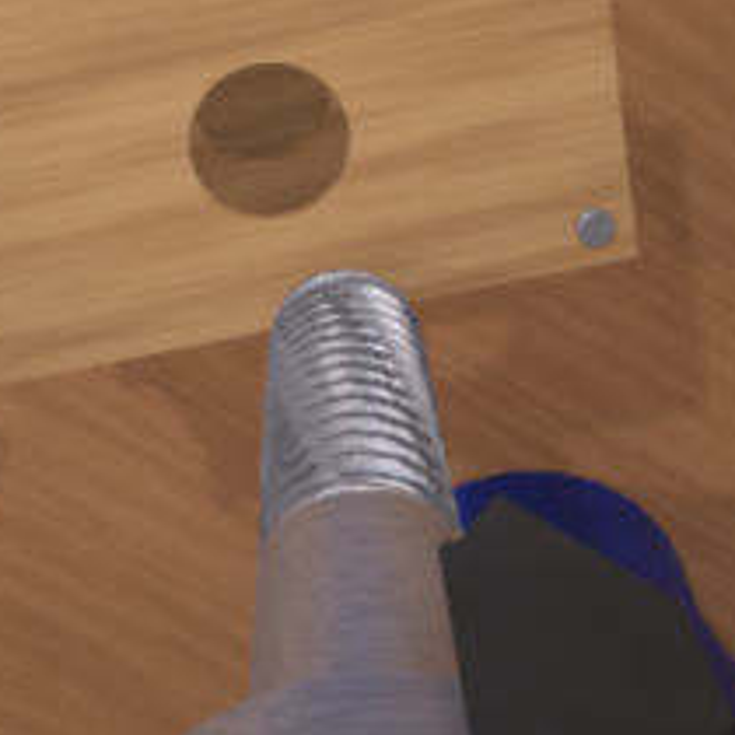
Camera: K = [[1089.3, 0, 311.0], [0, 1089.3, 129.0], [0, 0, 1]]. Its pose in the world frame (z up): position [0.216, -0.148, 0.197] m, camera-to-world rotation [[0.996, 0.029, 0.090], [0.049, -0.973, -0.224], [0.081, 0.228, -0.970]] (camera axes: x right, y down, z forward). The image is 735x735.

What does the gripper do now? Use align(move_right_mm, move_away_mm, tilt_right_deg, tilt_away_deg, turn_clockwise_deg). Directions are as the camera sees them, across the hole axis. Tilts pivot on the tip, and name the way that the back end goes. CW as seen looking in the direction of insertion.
align(-3.6, -26.7, 5, -4, 0)
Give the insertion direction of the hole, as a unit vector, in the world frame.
[0.00, 0.00, -1.00]
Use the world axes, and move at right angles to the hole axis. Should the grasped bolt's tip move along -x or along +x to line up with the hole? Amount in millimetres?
-x, 10.6 mm
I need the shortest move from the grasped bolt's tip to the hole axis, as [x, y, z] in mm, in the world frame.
[-10.6, 24.7, 0.0]
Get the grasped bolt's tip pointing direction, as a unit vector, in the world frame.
[0.07, 0.10, -0.99]
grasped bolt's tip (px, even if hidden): [345, 334]
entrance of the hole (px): [269, 142]
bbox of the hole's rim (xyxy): [188, 62, 350, 219]
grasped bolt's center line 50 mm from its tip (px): [365, 622]
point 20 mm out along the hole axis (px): [278, 186]
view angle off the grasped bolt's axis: 29.4°
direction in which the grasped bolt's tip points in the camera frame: [-0.01, -0.32, 0.95]
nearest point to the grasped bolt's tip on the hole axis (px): [271, 148]
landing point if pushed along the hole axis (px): [342, 325]
